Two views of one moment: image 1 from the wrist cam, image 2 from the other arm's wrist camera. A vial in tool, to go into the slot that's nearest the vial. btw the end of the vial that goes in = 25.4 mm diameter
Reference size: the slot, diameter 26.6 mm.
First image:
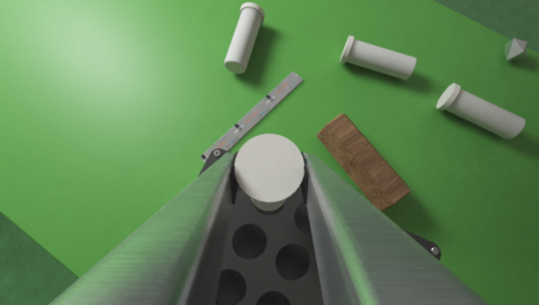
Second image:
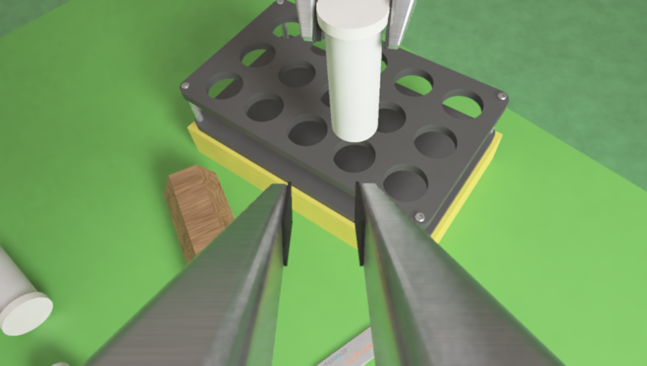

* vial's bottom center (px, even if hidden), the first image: (268, 192)
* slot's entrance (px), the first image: (269, 198)
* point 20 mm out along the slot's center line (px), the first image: (269, 194)
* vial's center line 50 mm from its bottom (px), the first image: (269, 179)
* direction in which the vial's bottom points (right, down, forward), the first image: [-0.01, 0.28, 0.96]
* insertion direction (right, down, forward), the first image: [0.00, 0.28, 0.96]
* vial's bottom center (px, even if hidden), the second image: (354, 124)
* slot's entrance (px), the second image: (354, 154)
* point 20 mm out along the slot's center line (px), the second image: (353, 134)
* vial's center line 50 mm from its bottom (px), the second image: (353, 57)
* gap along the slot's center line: 29.4 mm
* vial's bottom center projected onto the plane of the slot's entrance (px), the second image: (354, 155)
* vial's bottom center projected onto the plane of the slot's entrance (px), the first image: (268, 197)
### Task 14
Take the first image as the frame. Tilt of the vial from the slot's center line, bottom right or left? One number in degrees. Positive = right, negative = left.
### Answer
0
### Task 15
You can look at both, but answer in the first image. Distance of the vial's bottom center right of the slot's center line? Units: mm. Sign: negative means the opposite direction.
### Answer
-0.5
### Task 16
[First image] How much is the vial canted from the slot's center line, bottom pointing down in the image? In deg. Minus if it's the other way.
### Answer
0
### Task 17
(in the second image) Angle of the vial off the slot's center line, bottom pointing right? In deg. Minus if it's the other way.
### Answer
0
